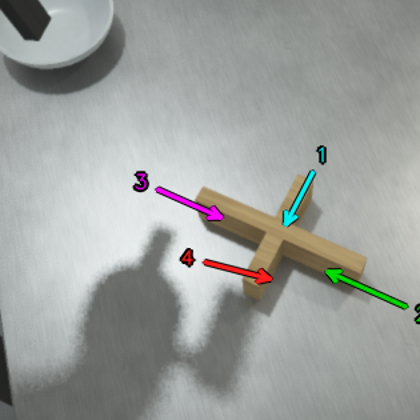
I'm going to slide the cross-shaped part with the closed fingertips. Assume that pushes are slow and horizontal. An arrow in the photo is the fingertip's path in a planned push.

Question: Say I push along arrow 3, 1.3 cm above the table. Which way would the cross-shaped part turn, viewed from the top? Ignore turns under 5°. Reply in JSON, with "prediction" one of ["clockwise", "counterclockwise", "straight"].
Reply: {"prediction": "straight"}
